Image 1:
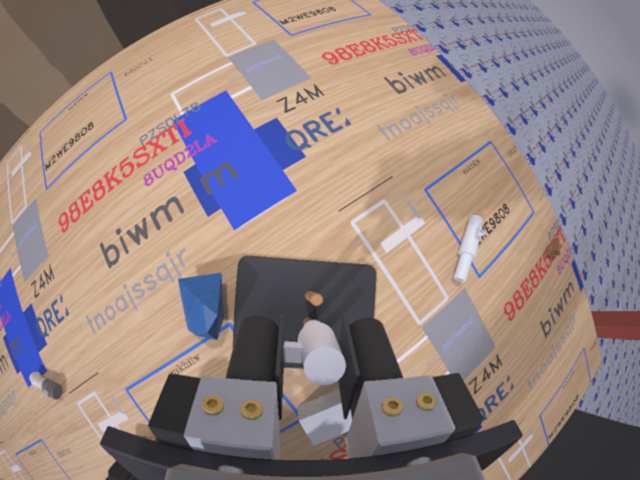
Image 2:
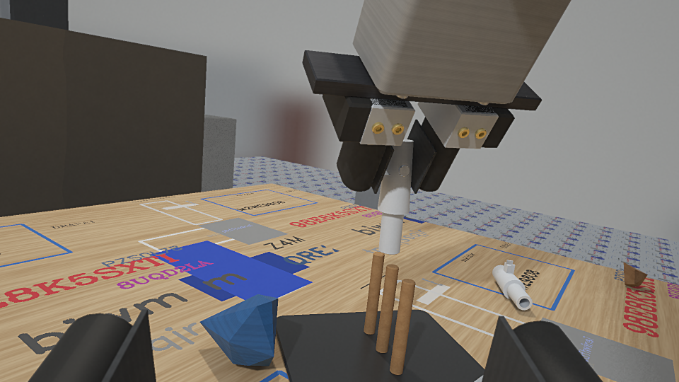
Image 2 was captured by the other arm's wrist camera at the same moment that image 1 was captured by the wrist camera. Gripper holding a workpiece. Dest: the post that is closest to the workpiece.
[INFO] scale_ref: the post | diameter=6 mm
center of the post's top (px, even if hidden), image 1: (315, 334)
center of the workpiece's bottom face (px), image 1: (313, 330)
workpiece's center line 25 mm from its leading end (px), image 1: (317, 343)
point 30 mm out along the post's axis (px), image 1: (323, 348)
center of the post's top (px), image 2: (392, 265)
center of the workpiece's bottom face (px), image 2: (389, 250)
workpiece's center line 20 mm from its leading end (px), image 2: (393, 210)
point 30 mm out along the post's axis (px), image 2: (400, 204)
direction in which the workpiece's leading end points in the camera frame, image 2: [-0.07, 0.97, 0.22]
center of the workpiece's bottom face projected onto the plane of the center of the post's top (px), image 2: (387, 263)
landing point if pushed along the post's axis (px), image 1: (312, 328)
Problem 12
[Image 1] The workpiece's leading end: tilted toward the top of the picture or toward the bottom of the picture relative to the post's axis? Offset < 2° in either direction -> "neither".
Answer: neither
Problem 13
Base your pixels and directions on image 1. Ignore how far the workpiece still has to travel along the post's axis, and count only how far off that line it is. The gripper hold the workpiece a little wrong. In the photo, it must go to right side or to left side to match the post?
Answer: Right side
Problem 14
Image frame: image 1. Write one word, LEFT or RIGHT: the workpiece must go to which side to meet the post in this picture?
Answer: RIGHT
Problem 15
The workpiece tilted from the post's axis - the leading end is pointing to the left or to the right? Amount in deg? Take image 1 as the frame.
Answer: 2° right
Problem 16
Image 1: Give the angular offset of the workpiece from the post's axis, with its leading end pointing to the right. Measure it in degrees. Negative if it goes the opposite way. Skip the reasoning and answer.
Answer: 2
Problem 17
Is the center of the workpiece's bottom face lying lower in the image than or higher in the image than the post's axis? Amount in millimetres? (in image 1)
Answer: 3 mm higher
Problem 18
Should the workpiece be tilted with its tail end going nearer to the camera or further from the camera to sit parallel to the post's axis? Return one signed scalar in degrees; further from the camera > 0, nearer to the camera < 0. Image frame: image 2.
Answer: 2
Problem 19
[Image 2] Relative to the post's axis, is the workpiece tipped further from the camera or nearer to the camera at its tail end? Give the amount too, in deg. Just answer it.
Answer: 2° nearer
